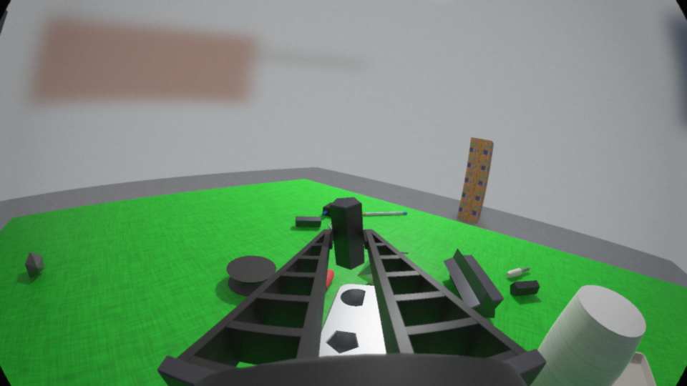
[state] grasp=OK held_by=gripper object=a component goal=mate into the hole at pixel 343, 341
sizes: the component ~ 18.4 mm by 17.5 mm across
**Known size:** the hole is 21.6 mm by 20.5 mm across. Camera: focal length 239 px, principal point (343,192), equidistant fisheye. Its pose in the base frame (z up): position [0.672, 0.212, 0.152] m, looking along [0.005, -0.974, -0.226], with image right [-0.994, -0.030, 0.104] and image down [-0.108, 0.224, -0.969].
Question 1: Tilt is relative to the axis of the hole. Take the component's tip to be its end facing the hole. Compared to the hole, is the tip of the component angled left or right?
Right.
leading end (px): (350,261)
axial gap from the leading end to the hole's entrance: 54 mm

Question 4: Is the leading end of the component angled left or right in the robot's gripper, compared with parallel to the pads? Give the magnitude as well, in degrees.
right, 4°
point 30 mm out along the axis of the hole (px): (343,309)

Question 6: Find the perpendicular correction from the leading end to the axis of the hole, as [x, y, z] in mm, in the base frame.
[4.1, 20.5, -0.1]
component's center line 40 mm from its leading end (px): (345,205)

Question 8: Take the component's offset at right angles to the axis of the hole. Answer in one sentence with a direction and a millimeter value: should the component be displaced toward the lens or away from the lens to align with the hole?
It should be displaced 20 mm toward the lens.

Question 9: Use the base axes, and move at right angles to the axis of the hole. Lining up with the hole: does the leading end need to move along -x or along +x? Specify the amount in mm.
+x, 4 mm

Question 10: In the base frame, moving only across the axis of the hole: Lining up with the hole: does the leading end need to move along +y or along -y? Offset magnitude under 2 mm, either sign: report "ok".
+y
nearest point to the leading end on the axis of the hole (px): (343,278)

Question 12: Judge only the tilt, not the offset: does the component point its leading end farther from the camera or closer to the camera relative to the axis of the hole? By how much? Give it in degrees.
farther, 7°
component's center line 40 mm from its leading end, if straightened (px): (350,202)
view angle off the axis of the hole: 43°

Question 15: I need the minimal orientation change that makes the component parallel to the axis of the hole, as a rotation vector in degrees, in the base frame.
[7, -4, -1]

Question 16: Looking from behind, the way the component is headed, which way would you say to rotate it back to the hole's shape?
Clockwise.

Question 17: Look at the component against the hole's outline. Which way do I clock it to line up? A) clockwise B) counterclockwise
A
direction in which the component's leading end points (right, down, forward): [0.08, 0.95, 0.32]
